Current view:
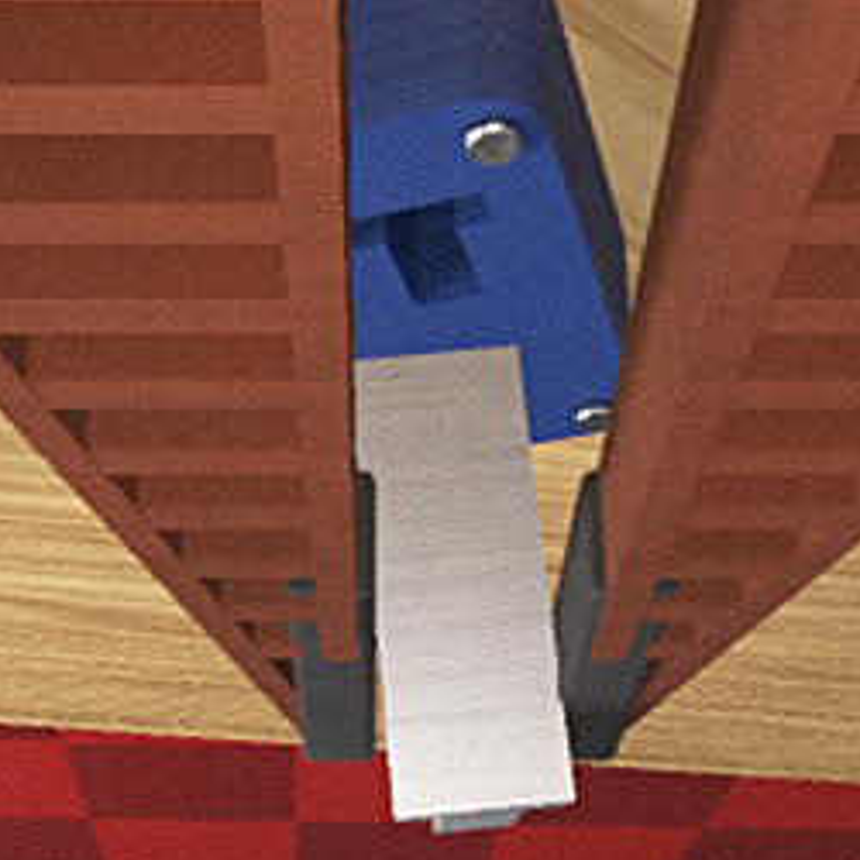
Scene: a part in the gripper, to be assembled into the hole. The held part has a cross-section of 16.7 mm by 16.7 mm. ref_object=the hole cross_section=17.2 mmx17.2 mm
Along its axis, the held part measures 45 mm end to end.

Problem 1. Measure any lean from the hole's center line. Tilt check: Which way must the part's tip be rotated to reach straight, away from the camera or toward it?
The tip must be rotated 12.2° away from the camera.

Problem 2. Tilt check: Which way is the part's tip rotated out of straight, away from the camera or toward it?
The tip is rotated 12.2° toward the camera.

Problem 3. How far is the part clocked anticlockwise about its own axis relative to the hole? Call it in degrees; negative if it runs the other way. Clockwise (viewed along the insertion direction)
-18.4

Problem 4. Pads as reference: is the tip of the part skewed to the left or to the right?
Left

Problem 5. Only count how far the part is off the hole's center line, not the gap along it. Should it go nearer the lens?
No

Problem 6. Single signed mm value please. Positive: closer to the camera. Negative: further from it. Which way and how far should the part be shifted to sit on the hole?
-10
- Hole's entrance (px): (429, 256)
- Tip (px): (429, 386)
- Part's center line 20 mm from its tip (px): (450, 572)

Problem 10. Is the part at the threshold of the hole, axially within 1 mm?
No
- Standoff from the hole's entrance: 25 mm
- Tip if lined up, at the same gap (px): (432, 439)
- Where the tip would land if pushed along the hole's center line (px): (426, 195)
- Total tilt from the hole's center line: 13.4°
